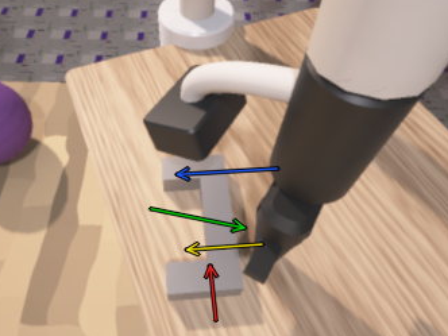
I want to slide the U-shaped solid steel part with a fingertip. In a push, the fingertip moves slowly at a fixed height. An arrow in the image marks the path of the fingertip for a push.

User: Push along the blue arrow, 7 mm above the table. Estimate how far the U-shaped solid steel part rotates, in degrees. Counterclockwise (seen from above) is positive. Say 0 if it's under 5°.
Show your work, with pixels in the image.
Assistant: The push goes from (277, 168) to (177, 174).
In the image, it goes mostly left.
The center of mass is at (205, 221).
The push's line passes above the center of mass.
Pushing left, above the center of mass, turns it counterclockwise.
Answer: 34
